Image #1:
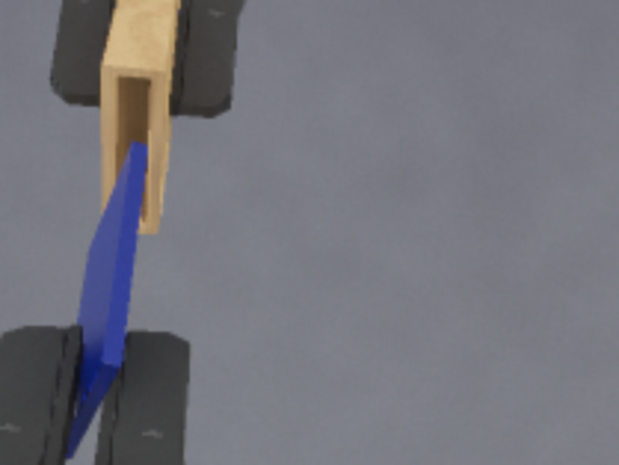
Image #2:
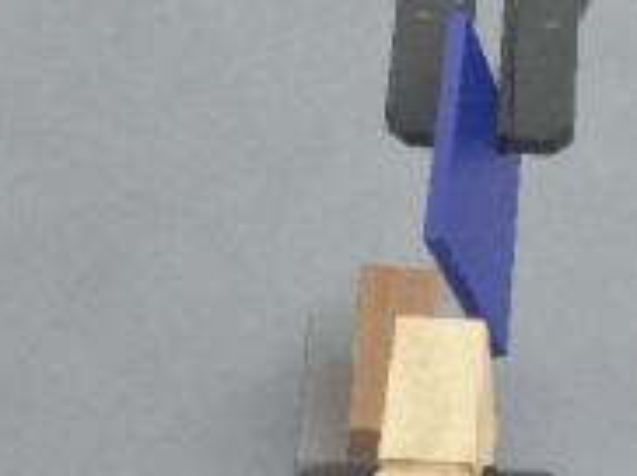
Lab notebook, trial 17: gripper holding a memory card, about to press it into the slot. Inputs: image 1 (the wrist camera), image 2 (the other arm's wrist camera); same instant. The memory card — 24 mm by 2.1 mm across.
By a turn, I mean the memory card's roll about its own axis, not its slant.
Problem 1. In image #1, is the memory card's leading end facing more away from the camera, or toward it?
Away
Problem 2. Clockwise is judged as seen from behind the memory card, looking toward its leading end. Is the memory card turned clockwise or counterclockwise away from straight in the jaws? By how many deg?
Clockwise, 16 deg
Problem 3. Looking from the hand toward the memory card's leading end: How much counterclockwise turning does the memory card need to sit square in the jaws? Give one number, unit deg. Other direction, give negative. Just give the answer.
16
